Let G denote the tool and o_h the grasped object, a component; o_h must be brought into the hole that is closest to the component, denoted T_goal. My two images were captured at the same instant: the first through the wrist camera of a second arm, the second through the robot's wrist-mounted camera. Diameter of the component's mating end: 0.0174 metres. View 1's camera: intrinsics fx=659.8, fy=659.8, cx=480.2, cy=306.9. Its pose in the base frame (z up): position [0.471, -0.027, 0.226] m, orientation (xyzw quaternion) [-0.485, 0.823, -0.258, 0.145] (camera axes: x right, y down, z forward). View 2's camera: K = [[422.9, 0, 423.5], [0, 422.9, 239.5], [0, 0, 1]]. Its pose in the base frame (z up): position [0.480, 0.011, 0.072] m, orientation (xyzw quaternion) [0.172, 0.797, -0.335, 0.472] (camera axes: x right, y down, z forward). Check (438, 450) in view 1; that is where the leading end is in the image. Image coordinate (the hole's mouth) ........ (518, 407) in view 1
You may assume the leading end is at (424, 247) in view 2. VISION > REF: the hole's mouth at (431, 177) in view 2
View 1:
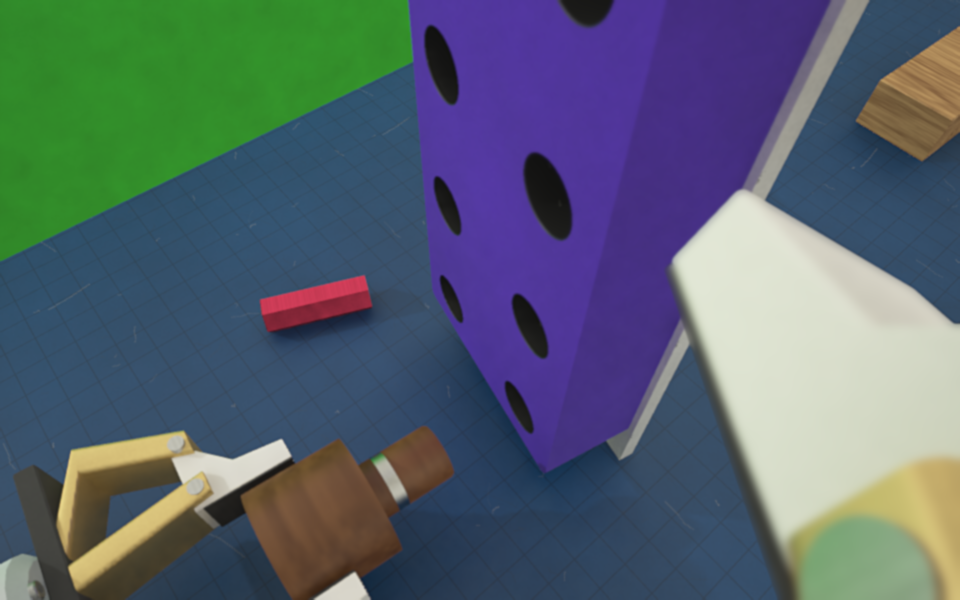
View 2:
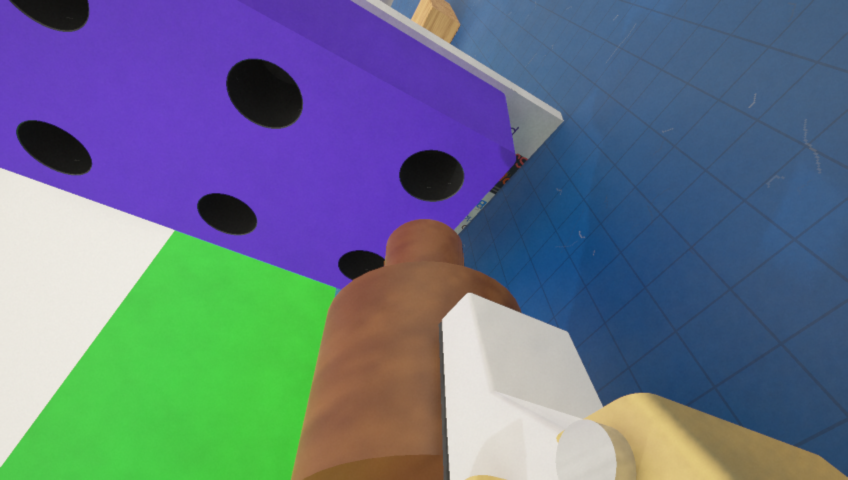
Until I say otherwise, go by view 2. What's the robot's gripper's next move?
Swing the component's back end 3° left and 6° farther from the camera, pivoting on its leading end. Move the component 0.7 mm right and 2.2 mm farther from the camera. Then slide it straight in.
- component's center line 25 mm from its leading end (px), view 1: (365, 496)
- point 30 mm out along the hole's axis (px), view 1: (432, 449)
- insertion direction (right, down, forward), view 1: [0.88, -0.39, 0.28]
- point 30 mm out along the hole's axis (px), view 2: (426, 258)
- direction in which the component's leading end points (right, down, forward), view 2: [0.00, -0.66, 0.75]
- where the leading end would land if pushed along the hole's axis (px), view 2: (429, 170)
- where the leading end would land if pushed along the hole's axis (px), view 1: (521, 409)
